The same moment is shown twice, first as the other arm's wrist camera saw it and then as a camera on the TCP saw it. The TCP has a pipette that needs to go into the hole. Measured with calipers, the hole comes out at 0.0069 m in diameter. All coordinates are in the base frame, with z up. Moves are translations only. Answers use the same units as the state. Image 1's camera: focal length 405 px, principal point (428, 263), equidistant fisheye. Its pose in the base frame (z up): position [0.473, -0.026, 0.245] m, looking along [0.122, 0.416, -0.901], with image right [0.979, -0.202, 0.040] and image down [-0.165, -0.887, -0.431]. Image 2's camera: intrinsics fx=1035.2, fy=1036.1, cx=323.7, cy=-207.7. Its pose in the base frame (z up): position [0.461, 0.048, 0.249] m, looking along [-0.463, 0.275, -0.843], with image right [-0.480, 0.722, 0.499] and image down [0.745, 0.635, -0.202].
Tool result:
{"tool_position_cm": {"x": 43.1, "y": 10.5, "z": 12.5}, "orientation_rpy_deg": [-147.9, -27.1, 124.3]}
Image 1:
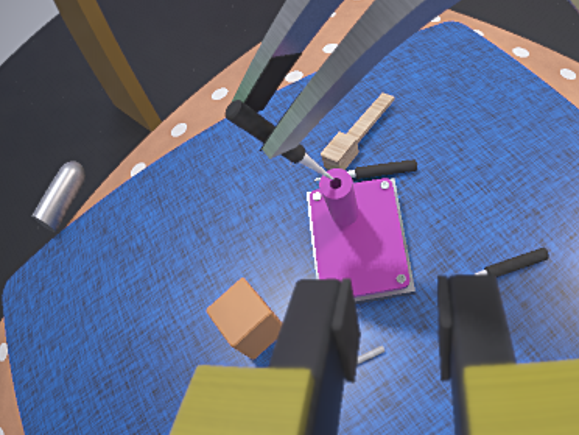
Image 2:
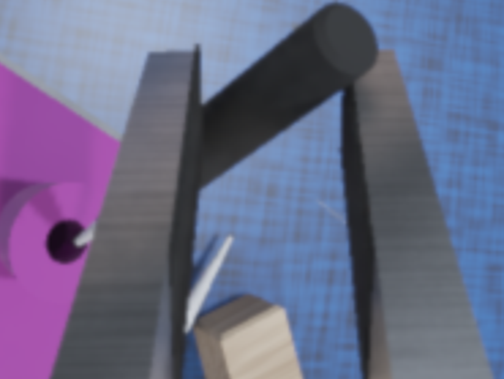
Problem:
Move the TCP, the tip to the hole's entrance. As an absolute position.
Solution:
{"x": 43.2, "y": 10.4, "z": 12.2}
